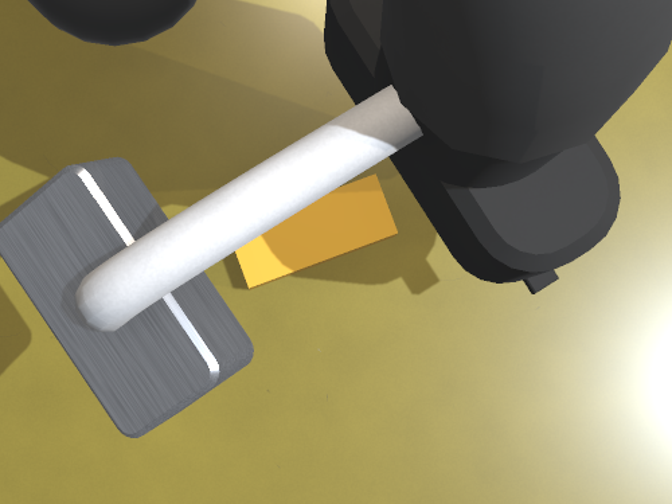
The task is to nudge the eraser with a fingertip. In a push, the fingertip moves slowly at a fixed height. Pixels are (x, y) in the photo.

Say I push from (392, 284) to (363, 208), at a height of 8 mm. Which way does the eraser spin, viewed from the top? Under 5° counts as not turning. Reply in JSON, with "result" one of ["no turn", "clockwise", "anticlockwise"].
{"result": "anticlockwise"}
